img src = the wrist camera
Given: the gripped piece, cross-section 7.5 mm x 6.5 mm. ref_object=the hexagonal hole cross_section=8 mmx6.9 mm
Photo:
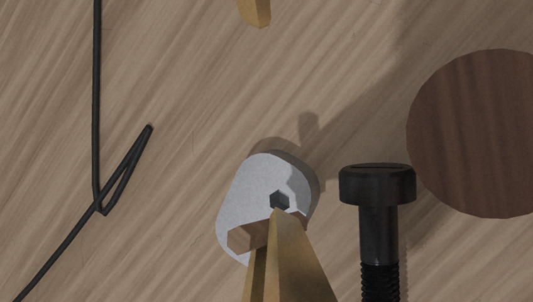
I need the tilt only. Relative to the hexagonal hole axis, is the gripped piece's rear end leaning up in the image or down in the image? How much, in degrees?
Up, 7 degrees
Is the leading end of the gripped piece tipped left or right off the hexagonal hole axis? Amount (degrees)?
Right, 4 degrees
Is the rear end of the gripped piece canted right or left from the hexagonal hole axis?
Left
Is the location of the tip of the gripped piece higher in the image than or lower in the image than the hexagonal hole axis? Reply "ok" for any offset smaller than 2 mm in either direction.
Lower
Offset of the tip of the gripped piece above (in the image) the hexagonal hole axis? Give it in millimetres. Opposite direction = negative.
-4
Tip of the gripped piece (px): (297, 222)
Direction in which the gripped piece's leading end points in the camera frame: [0.45, -0.01, 0.89]
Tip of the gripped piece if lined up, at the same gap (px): (268, 207)
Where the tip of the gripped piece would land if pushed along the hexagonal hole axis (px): (307, 216)
